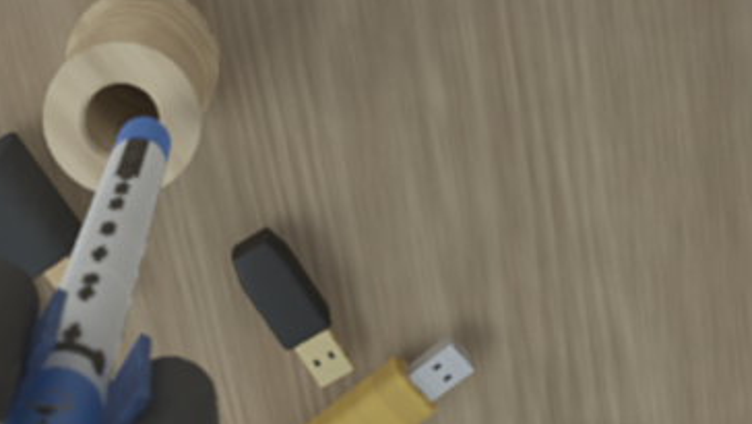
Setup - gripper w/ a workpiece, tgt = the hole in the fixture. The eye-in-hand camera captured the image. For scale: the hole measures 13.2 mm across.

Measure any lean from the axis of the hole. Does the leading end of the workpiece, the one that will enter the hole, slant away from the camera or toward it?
toward
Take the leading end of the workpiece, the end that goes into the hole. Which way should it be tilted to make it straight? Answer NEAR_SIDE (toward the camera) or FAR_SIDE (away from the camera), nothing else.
FAR_SIDE
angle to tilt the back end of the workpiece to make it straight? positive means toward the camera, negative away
+2°
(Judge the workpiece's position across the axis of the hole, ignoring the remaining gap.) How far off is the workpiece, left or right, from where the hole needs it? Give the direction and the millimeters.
5 mm right
